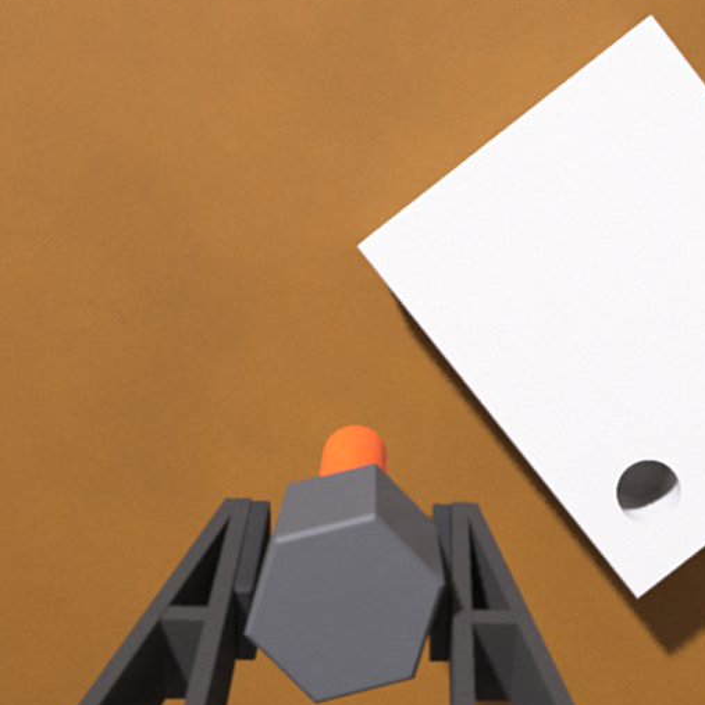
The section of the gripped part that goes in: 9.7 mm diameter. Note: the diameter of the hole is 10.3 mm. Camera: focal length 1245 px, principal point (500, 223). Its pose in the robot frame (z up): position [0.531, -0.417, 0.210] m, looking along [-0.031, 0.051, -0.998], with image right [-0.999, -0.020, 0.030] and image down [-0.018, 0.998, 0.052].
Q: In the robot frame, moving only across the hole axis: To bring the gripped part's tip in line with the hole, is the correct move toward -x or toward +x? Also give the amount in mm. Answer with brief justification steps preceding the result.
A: Move to the right ≈ 45.5 mm, along [-1.00, -0.02, 0.00]
Move toward the bottom of the picture ≈ 6.7 mm, along [-0.02, 1.00, 0.00]
x: 45.5 × -1.0 + 6.7 × -0.02 = -45.6 mm
=> -x, 45.6 mm
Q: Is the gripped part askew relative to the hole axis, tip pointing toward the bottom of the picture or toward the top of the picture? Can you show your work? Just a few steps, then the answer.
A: Tip at (355, 455)
50 mm back along its center line: (347, 575)
If it were straight, that would be at (316, 561)
The difference has a component of 14.5 px toward the bottom of the picture
At about 8.71 px/mm, that's 14.5 / 8.71 = 1.7 mm
Its back end leans asin(1.7 / 50) = 2° that way, so its tip points toward the top of the picture
=> Up
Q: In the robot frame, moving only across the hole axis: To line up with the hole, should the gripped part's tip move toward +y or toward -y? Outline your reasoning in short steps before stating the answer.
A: Move to the right ≈ 45.5 mm, along [-1.00, -0.02, 0.00]
Move toward the bottom of the picture ≈ 6.7 mm, along [-0.02, 1.00, 0.00]
y: 45.5 × -0.02 + 6.7 × 1.0 = 5.8 mm
=> +y
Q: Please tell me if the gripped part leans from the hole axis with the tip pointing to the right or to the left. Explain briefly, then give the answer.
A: Tip at (355, 455)
50 mm back along its center line: (347, 575)
If it were straight, that would be at (316, 561)
The difference has a component of 30.2 px to the right
At about 8.89 px/mm, that's 30.2 / 8.89 = 3.4 mm
Its back end leans asin(3.4 / 50) = 4° that way, so its tip points to the left
=> Left
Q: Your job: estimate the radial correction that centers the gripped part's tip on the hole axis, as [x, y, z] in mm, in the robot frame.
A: [-45.7, 5.8, 0.0]
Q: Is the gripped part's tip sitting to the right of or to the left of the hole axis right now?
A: Left
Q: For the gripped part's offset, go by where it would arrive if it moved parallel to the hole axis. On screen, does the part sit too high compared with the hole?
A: Yes
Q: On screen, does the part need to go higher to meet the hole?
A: No
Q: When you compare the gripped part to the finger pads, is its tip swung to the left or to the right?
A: Left
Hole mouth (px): (648, 491)
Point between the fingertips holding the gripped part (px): (351, 535)
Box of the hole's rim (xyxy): [615, 459, 681, 524]
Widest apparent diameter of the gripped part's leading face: 54 px
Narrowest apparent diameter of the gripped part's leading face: 52 px
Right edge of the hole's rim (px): (681, 491)
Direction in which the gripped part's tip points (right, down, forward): [-0.10, -0.08, 0.99]
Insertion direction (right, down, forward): [-0.03, -0.05, 1.00]
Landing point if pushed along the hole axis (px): (356, 451)
